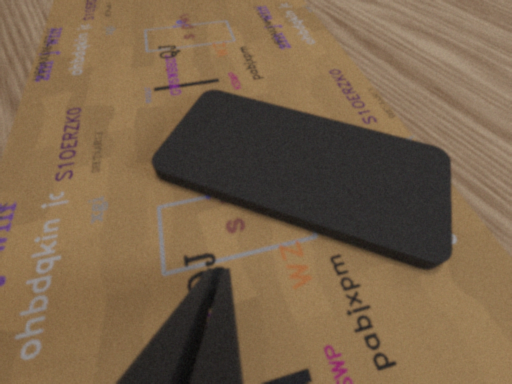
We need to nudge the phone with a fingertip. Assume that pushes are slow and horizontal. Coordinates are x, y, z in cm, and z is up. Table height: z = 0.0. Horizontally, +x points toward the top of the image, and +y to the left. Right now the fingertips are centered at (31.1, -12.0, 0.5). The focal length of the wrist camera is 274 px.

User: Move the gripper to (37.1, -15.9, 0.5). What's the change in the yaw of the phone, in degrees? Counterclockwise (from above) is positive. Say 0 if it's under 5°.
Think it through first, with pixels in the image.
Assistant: The push goes from (219, 275) to (299, 163).
In the image, it goes mostly up.
The center of mass is at (301, 163).
The push's line passes through the center of mass.
Pushing up, through the center of mass, slides it with almost no turn.
Answer: 0

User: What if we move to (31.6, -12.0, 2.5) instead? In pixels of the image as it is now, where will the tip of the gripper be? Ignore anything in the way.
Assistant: (214, 243)
